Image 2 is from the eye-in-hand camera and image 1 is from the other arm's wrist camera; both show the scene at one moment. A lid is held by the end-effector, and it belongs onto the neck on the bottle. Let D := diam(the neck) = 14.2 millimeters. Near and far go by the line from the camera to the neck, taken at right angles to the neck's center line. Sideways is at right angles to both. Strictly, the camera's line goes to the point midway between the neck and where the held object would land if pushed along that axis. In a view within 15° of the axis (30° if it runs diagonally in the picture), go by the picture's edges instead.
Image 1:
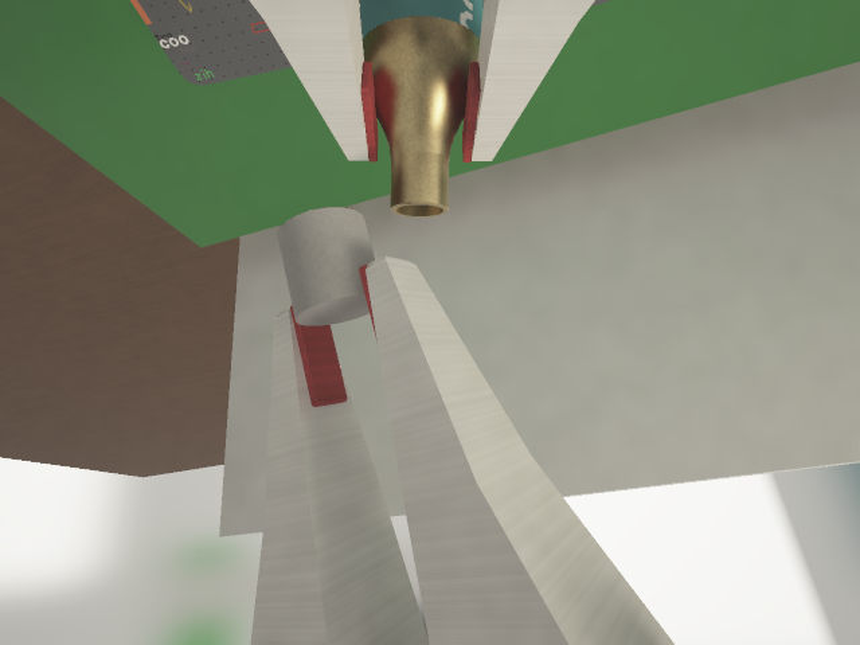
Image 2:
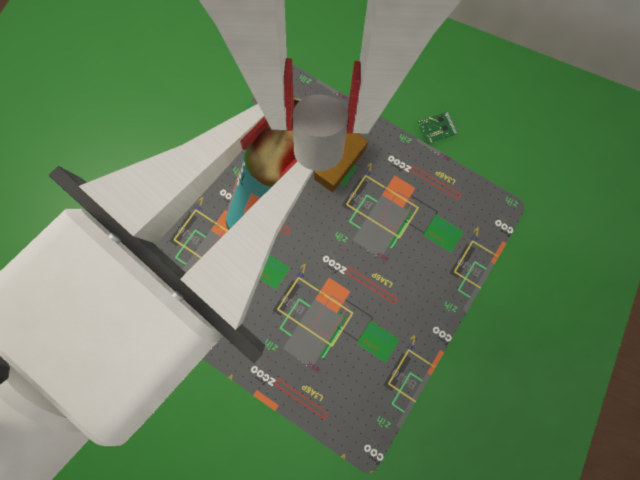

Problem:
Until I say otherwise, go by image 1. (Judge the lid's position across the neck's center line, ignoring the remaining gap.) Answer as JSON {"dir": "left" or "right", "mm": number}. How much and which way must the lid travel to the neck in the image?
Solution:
{"dir": "right", "mm": 22}
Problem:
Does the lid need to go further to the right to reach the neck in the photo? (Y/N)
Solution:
Y
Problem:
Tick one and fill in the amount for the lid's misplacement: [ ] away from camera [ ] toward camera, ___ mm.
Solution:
Toward camera, 14 mm
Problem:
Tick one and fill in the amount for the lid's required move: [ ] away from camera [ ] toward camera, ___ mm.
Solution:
Away from camera, 14 mm
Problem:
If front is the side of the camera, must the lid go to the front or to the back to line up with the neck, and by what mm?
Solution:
To the back, 14 mm.
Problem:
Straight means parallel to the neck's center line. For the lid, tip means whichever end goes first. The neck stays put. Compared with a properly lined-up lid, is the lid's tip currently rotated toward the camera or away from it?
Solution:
The tip is rotated 12° away from the camera.
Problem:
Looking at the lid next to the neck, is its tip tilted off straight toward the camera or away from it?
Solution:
Its tip is tilted off away from the camera.
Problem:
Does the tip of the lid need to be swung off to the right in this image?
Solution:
Yes.
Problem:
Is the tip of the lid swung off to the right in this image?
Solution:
No.
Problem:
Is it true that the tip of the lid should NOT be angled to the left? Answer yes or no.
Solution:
yes
